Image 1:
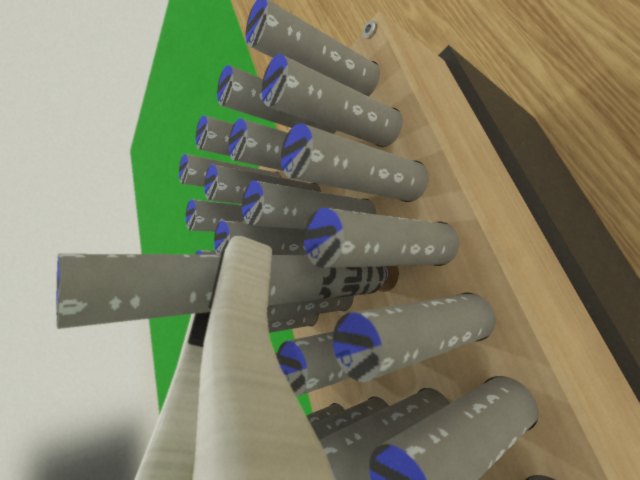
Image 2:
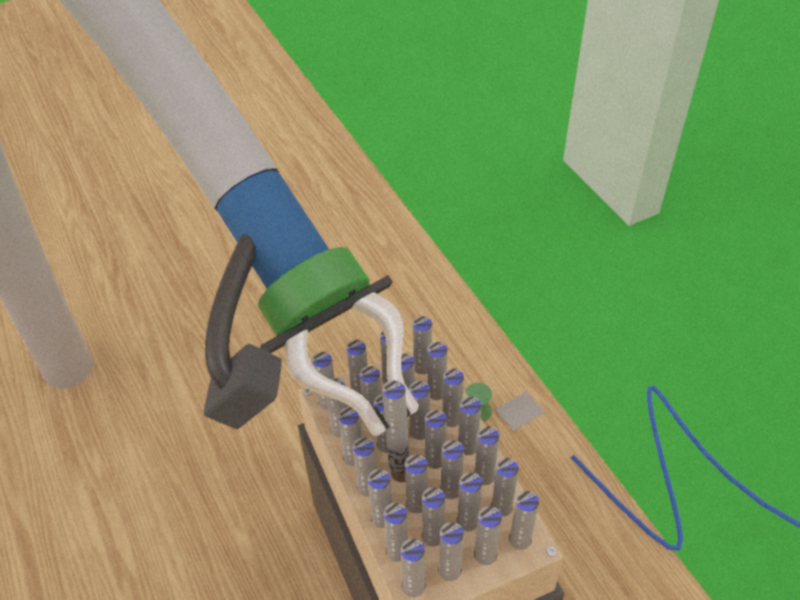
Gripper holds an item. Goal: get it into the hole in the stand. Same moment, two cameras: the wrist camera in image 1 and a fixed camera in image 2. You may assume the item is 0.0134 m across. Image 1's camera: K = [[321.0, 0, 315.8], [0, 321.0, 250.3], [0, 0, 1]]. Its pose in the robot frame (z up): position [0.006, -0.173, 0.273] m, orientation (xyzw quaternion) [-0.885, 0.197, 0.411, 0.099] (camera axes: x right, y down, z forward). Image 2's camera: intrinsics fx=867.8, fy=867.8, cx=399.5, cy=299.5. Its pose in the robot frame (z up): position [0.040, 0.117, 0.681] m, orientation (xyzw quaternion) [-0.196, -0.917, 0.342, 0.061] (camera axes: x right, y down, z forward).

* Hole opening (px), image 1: [382, 272]
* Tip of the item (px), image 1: [382, 273]
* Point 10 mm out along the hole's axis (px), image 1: [364, 273]
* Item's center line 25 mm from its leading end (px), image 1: [333, 276]
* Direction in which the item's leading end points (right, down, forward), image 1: [0.76, 0.01, 0.65]
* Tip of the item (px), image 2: [399, 470]
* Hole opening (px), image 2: [401, 472]
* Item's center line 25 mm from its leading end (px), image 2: [398, 450]
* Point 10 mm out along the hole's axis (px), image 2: [401, 465]
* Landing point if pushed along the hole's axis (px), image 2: [399, 472]
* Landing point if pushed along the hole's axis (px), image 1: [386, 273]
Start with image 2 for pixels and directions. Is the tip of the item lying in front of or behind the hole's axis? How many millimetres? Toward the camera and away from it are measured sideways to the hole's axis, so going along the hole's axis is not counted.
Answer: 0 mm
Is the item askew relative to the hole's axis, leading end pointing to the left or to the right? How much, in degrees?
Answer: Right, 0.6°
